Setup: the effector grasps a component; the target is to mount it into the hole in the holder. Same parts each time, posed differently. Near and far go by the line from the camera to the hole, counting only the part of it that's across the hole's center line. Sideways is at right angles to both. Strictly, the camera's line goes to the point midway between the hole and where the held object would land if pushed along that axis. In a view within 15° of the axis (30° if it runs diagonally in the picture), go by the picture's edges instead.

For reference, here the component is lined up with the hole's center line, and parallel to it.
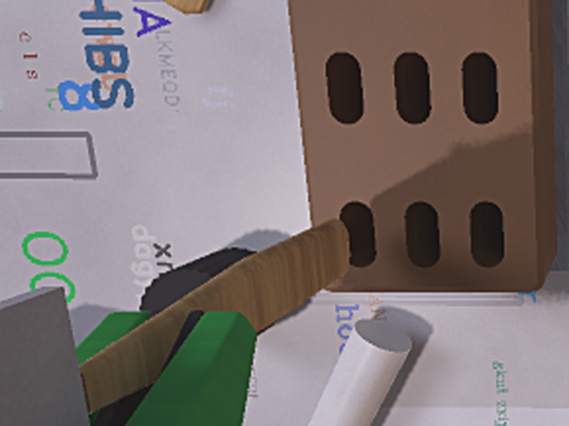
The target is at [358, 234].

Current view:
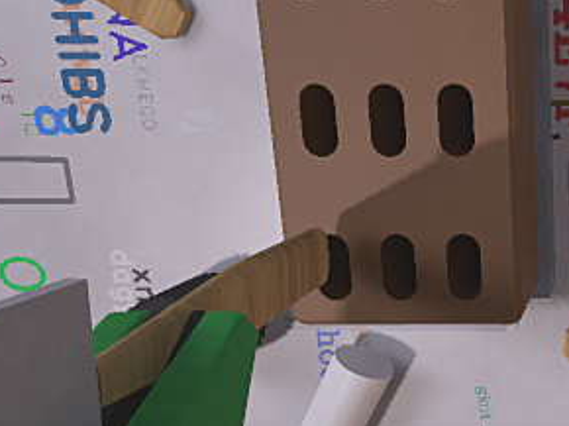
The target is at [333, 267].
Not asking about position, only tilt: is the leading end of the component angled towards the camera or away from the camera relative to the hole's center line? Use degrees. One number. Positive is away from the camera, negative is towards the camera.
5

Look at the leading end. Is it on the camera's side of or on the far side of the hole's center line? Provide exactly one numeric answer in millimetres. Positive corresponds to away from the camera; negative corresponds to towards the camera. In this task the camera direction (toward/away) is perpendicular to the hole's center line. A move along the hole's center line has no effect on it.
-2.9

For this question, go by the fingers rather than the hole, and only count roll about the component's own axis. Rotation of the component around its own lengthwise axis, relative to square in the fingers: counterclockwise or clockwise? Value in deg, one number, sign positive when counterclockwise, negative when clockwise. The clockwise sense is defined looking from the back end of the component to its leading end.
-3

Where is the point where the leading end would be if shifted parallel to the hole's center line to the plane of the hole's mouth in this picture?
[331, 247]

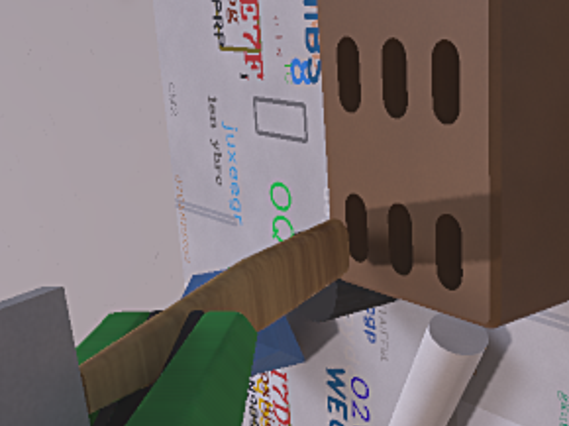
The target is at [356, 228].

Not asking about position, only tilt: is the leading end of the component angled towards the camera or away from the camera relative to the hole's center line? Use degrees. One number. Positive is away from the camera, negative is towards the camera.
34

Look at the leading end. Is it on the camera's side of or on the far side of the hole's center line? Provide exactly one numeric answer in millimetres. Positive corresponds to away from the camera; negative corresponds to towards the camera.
1.0

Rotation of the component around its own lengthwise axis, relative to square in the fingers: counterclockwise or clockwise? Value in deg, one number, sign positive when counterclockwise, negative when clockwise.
0

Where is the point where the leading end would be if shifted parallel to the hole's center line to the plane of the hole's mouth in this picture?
[357, 240]

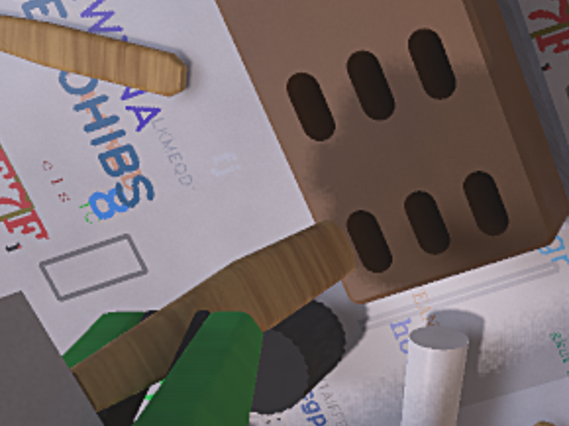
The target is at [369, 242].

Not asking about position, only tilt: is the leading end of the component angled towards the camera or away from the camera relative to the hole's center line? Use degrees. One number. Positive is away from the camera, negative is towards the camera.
3

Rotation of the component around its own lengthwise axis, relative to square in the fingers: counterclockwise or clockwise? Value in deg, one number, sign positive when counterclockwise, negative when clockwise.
21

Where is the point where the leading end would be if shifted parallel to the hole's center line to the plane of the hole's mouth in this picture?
[365, 230]

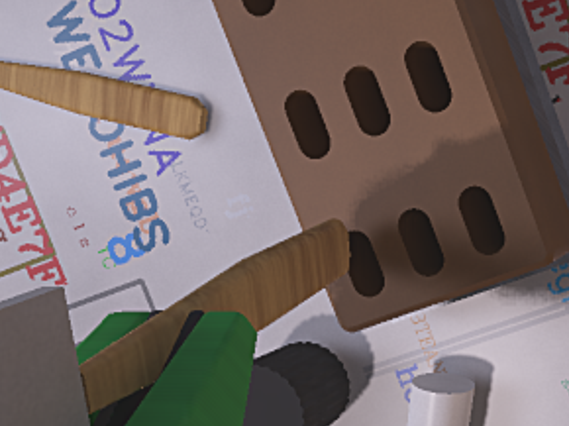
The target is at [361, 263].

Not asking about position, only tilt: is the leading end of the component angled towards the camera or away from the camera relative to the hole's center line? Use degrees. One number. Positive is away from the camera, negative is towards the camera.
4

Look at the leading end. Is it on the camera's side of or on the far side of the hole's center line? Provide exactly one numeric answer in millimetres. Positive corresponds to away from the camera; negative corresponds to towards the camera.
0.6

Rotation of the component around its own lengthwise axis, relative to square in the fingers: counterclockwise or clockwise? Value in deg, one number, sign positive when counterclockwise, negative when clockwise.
0

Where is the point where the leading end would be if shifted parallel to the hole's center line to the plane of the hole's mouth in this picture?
[353, 241]
